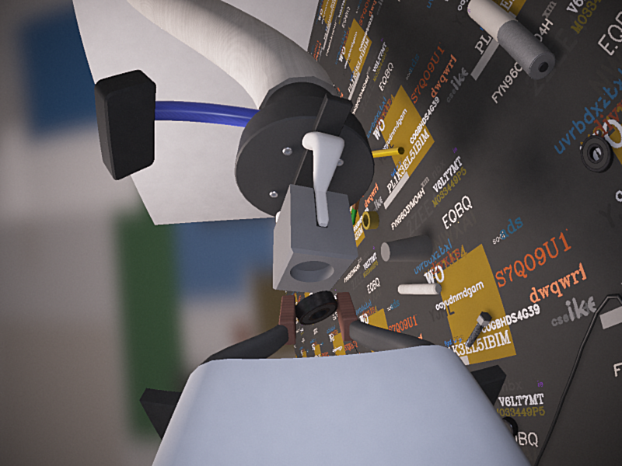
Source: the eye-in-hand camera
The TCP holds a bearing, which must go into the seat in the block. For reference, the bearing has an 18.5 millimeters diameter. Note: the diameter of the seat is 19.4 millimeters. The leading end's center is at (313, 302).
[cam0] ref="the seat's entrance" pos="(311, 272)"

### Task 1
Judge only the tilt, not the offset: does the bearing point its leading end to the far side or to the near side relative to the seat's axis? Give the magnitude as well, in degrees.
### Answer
Far side, 1°
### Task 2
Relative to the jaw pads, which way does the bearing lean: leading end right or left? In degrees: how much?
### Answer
Left, 21°
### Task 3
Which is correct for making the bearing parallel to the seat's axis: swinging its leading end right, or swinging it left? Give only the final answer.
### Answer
Right
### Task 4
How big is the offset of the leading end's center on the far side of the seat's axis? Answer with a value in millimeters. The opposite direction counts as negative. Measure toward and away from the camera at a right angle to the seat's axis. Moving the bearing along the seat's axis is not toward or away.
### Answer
4
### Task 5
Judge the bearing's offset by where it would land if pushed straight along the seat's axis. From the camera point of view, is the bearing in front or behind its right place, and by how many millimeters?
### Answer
Behind, 4 mm
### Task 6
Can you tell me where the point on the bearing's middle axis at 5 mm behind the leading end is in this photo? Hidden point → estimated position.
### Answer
(318, 312)
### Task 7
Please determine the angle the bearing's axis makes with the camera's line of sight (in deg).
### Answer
67°
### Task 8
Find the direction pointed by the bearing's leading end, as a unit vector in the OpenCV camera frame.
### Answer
[-0.40, -0.72, 0.56]
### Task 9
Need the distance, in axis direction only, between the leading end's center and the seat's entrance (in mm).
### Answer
13 mm
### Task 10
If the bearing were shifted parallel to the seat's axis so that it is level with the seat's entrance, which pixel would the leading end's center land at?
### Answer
(311, 277)
